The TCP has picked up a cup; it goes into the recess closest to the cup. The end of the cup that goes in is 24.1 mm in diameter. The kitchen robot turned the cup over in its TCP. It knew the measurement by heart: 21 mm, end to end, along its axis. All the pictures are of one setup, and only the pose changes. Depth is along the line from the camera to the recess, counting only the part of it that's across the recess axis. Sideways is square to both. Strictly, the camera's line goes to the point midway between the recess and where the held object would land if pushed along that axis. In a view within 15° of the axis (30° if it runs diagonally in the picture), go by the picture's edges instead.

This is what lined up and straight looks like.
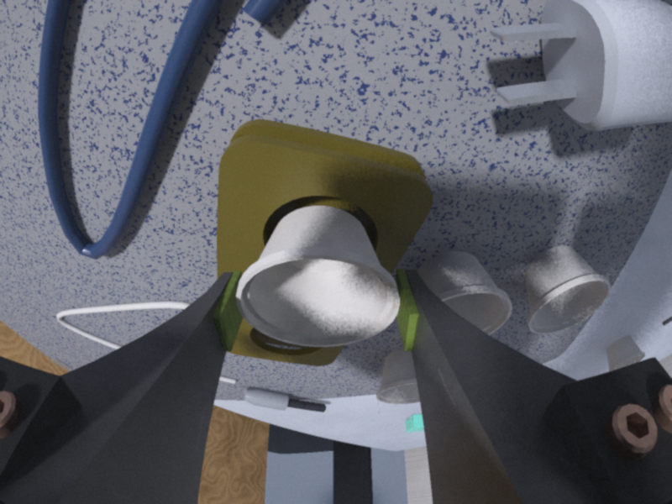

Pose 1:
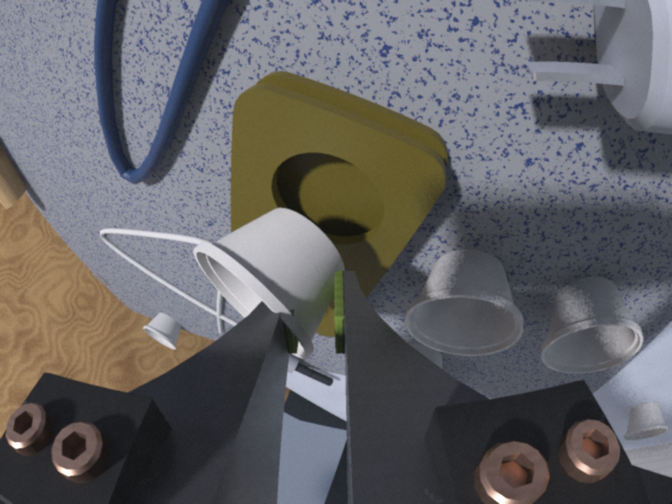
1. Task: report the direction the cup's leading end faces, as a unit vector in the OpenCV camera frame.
[0.60, -0.66, 0.45]

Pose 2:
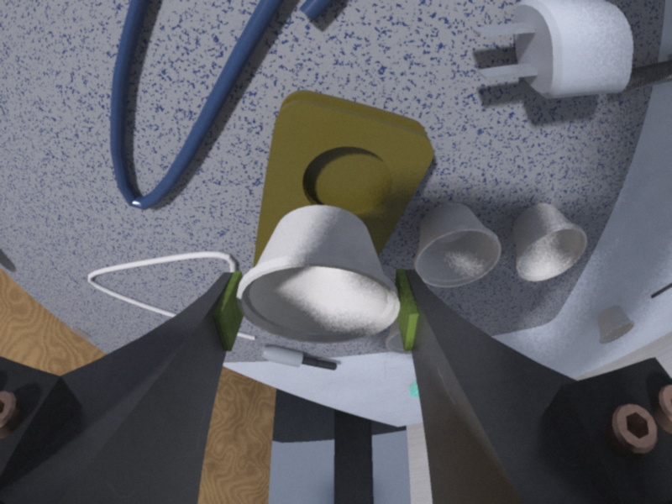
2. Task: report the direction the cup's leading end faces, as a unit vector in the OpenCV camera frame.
[0.02, -0.78, 0.63]

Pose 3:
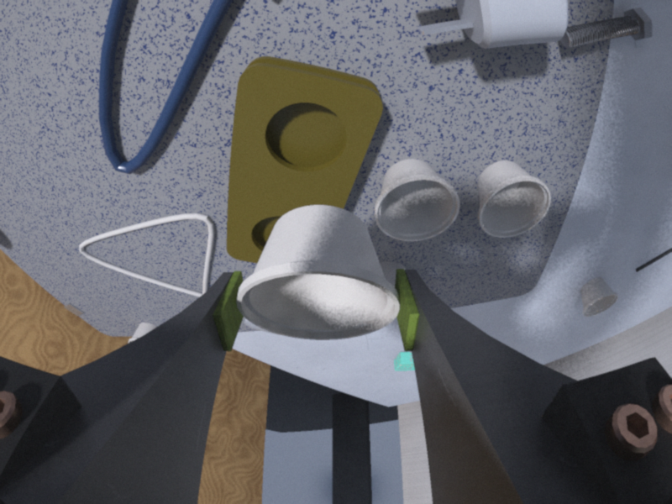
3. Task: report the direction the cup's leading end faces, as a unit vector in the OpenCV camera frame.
[0.00, -0.82, 0.57]

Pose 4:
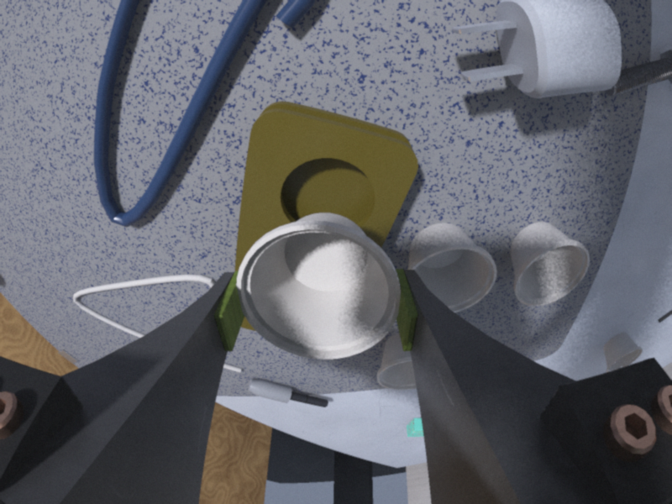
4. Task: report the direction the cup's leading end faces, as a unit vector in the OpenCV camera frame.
[0.07, -0.47, 0.88]
